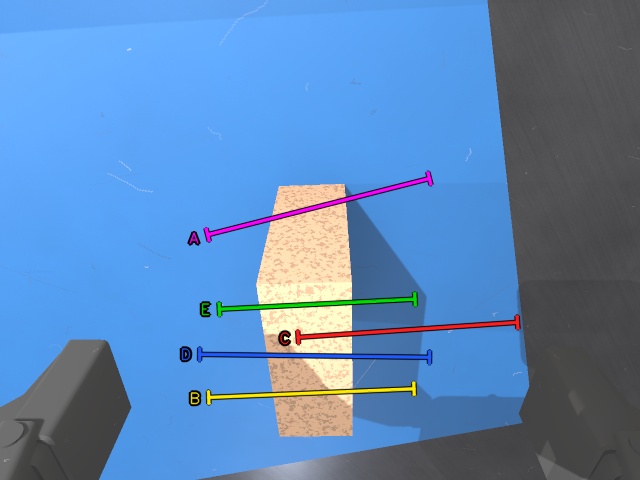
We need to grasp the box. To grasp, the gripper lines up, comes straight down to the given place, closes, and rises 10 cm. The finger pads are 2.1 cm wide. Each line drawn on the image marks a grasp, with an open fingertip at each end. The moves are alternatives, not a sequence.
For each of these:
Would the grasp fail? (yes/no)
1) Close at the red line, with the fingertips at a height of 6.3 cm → yes
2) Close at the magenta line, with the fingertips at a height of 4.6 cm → yes
